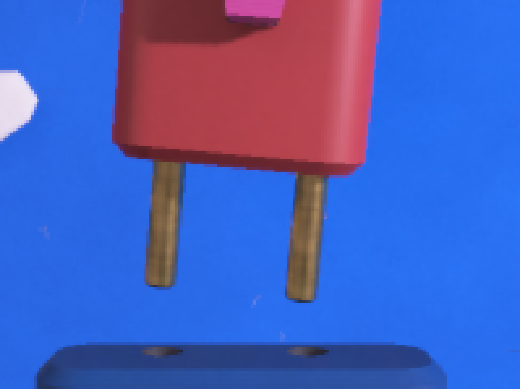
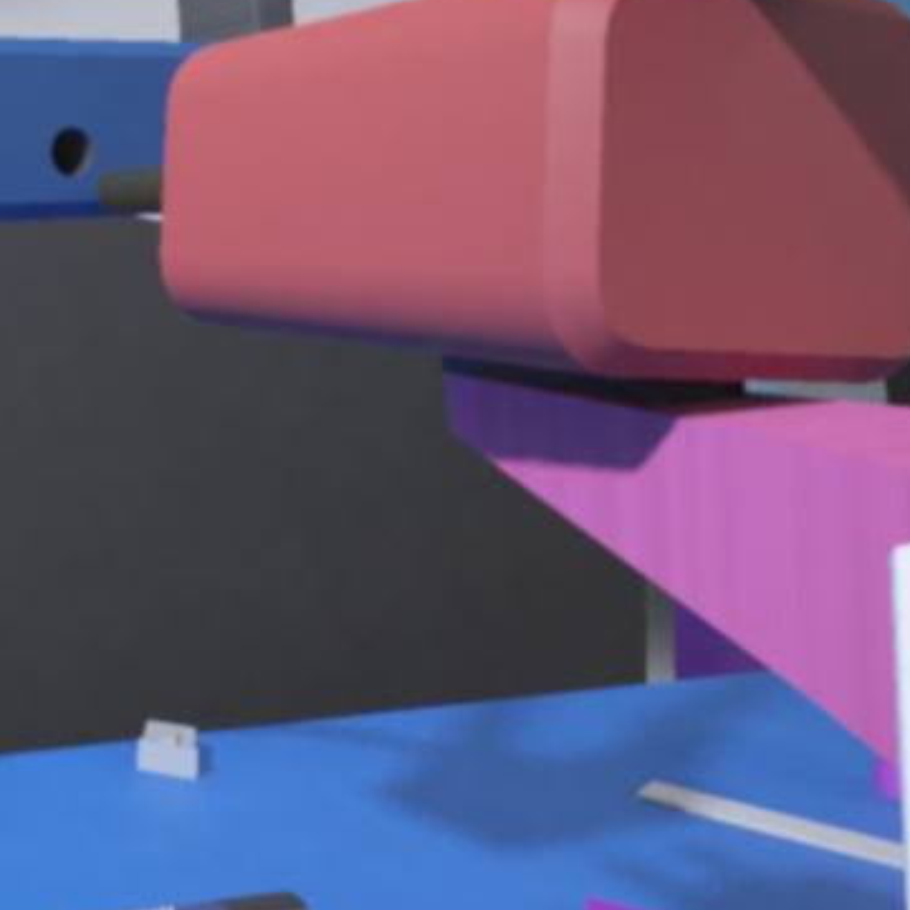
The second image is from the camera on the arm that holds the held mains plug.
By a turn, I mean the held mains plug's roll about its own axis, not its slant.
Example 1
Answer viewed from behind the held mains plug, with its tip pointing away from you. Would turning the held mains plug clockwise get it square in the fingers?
no
